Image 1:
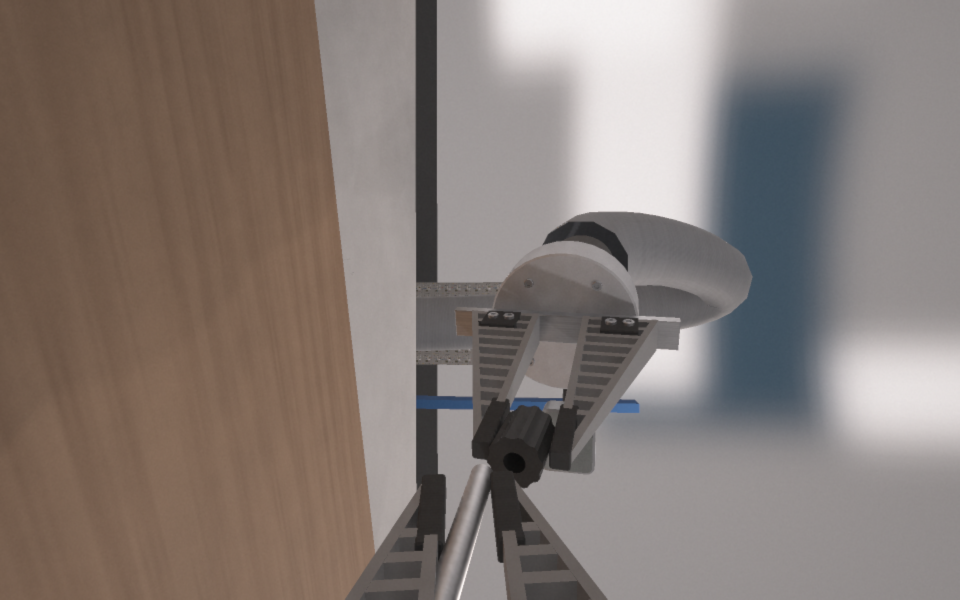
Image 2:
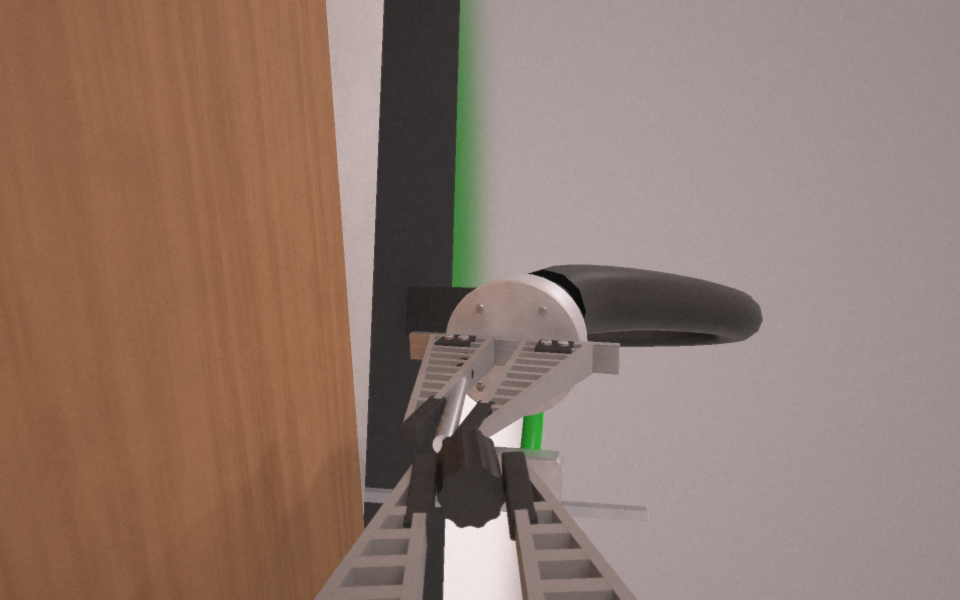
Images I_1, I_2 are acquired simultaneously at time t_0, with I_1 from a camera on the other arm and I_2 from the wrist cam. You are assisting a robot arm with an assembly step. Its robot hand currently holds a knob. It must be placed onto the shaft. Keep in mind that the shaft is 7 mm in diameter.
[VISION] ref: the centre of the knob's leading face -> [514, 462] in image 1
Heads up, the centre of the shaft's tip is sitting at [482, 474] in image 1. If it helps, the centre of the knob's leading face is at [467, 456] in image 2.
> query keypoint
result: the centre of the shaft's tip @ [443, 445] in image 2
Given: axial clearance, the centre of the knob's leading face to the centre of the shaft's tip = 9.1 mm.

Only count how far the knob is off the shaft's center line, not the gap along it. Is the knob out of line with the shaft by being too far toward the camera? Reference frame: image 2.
Yes

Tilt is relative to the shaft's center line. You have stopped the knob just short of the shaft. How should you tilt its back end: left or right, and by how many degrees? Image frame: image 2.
Left, 8°

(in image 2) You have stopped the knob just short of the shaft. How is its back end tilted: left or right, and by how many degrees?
Right, 8°

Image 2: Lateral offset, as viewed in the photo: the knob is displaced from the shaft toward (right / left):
Right

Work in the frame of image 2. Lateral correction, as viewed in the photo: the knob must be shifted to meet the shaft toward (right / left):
Left
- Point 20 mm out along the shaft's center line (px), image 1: [493, 440]
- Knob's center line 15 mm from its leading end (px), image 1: [525, 438]
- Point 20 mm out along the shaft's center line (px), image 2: [434, 477]
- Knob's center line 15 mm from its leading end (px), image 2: [470, 483]
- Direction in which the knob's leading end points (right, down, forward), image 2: [-0.08, -0.21, 0.97]
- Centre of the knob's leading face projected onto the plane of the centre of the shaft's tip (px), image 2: [469, 442]
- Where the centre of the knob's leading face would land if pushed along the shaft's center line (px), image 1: [510, 479]

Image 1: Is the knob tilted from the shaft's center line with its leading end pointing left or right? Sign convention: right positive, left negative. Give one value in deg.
-7

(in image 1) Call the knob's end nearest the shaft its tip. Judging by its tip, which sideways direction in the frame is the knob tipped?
Left

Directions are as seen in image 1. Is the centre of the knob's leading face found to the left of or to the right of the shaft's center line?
Right
